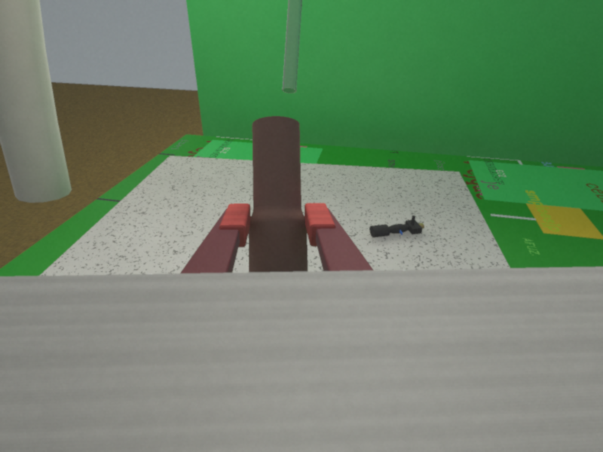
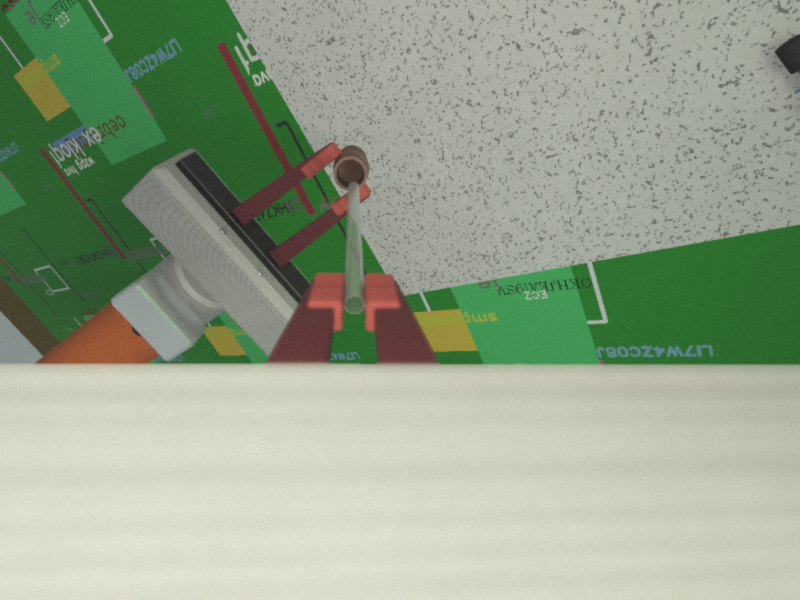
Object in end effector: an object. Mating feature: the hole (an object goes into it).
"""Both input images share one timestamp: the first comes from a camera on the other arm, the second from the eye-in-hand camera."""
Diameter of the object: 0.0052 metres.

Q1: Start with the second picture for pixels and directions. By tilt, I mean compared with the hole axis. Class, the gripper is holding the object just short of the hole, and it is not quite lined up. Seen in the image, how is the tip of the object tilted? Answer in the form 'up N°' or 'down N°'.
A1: up 6°
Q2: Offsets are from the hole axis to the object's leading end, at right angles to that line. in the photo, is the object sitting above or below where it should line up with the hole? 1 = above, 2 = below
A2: 2
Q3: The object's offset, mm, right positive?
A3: 2 mm
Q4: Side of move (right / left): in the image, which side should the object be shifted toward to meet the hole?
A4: Left
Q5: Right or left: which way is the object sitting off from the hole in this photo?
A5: right
